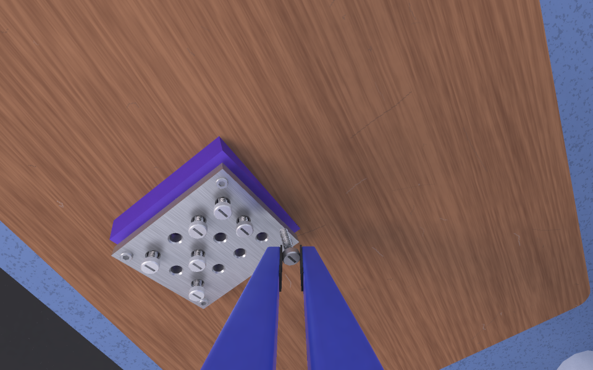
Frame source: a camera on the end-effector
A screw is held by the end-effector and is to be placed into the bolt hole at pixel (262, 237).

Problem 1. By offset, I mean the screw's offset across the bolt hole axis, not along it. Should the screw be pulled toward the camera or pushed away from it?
pushed

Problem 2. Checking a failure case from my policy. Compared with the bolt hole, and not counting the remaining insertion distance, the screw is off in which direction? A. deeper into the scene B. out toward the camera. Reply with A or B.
B

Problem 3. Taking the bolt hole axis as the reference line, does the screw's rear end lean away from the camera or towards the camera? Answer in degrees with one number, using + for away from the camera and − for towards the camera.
0

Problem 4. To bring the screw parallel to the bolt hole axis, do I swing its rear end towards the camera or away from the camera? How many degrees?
0°

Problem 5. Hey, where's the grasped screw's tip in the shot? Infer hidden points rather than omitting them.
(283, 231)

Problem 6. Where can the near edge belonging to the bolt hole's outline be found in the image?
(261, 233)

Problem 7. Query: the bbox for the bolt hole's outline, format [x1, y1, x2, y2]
[256, 233, 267, 241]

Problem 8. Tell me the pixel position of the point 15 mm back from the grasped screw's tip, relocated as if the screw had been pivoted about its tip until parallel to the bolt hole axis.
(288, 248)

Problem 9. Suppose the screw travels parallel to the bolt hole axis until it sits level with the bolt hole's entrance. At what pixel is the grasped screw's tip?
(281, 224)
